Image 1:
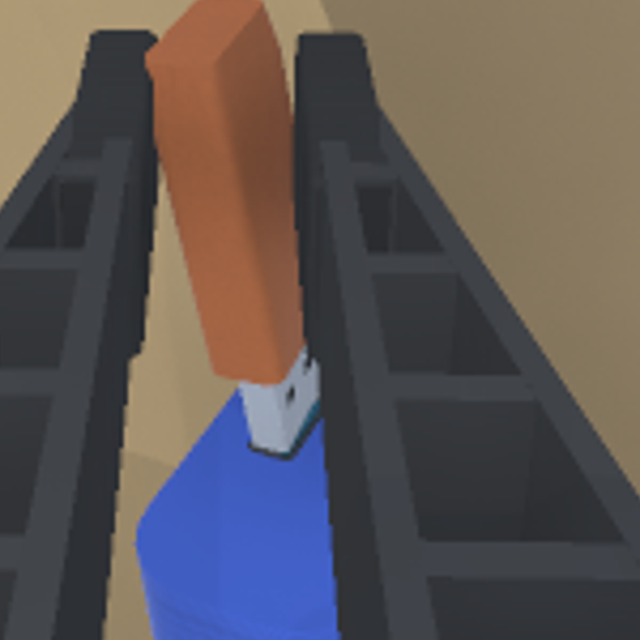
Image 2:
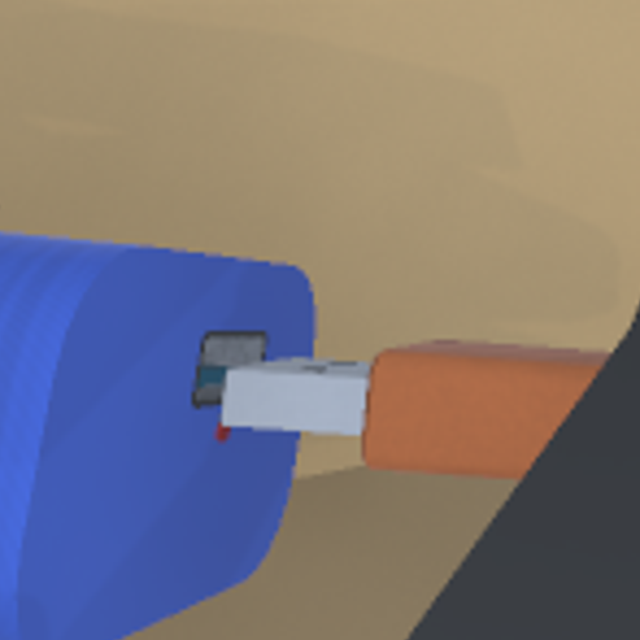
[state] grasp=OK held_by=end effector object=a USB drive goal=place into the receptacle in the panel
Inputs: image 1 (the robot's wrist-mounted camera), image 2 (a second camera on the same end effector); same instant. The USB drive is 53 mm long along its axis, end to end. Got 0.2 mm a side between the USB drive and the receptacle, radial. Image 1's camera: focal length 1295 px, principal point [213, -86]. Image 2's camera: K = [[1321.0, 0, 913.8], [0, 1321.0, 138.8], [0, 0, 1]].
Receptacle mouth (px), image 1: [293, 418]
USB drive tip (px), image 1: [290, 413]
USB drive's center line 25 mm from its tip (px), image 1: [252, 243]
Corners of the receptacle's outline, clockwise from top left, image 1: [298, 381], [333, 391], [288, 457], [252, 446]
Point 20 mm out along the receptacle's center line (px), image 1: [275, 279]
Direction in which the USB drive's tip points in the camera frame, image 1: [0.19, 0.91, 0.38]
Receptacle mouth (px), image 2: [231, 367]
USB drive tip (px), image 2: [258, 389]
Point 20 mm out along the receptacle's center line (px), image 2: [470, 388]
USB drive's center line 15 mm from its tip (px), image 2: [438, 402]
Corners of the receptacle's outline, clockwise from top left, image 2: [205, 338], [264, 337], [255, 392], [194, 400]
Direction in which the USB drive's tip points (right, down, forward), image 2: [-1.00, -0.07, 0.00]
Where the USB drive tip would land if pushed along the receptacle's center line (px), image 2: [214, 385]
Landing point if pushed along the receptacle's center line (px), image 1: [293, 437]
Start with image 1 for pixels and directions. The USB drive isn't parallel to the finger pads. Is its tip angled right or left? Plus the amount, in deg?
11.2° right
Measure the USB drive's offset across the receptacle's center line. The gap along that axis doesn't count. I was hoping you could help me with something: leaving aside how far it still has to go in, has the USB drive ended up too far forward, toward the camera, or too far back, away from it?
forward
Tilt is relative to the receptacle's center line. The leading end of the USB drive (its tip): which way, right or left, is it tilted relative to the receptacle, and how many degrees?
Right, 3.8°
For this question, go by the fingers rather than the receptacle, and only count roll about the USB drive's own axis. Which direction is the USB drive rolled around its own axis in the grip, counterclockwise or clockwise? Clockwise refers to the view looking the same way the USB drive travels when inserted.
Clockwise
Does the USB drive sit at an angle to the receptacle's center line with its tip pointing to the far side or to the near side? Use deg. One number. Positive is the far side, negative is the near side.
3.6
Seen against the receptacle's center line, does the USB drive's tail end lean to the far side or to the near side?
Near side
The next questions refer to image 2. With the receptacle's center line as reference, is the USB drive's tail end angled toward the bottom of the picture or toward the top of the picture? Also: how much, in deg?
0.9° up
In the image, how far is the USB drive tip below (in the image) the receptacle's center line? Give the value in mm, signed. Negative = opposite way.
1.6
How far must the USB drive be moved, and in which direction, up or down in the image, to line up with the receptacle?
1.6 mm up
